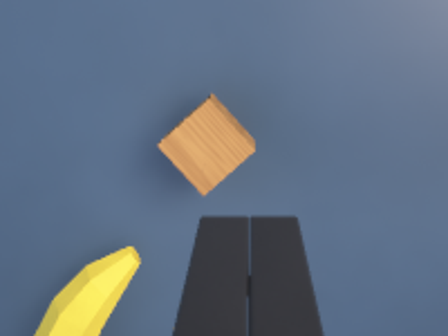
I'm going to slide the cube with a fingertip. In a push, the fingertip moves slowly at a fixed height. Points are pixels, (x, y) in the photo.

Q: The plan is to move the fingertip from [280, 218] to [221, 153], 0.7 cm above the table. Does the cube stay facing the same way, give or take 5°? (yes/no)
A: yes
